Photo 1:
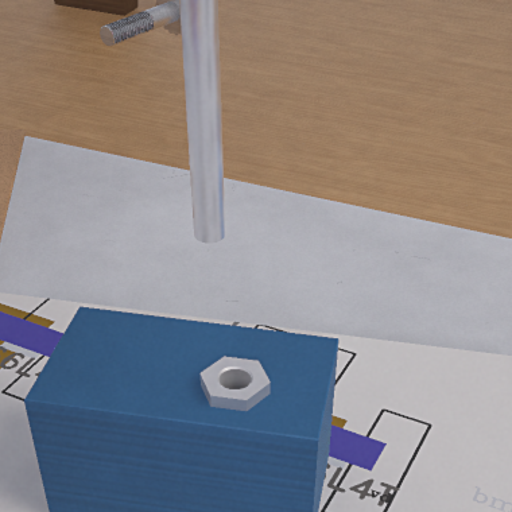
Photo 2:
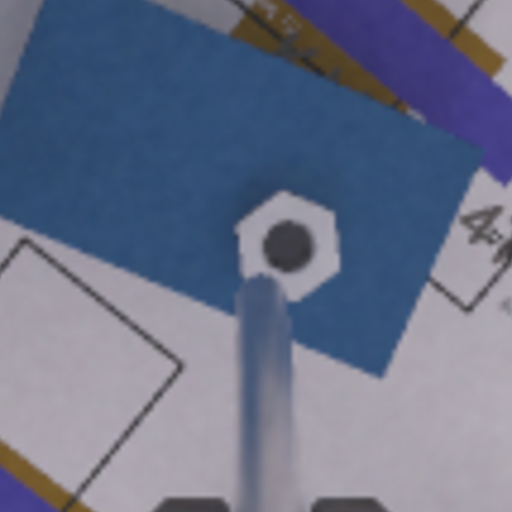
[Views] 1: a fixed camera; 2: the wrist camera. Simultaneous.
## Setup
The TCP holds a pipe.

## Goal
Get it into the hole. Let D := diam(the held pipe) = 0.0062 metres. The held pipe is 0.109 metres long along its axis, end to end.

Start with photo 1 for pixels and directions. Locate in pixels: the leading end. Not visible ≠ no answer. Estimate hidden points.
(209, 233)
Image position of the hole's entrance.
(235, 377)
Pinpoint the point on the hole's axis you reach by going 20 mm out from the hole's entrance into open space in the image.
(234, 307)
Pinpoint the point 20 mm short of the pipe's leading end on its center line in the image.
(205, 141)
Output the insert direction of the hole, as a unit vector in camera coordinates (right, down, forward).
[-0.03, 0.75, 0.67]
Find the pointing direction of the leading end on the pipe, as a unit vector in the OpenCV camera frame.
[-0.02, 0.70, 0.72]
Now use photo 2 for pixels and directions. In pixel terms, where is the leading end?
(261, 298)
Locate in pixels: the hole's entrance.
(288, 247)
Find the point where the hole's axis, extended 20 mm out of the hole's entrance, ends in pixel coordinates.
(295, 261)
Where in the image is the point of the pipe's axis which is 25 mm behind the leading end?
(263, 340)
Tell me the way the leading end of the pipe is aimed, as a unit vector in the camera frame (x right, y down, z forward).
[0.00, -0.29, 0.96]
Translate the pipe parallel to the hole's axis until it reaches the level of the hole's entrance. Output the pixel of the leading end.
(253, 263)
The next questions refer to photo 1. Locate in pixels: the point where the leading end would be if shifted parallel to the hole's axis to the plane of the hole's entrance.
(214, 387)
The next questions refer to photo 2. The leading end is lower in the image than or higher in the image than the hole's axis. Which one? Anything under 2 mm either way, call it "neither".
lower
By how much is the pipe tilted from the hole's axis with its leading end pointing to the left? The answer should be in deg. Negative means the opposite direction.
-1
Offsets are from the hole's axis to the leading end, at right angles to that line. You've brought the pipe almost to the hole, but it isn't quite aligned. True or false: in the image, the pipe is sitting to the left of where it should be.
True
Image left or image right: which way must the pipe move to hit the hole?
Image right
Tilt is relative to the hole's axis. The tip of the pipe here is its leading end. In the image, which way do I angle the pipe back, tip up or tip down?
Tip down
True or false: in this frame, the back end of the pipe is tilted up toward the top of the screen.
False
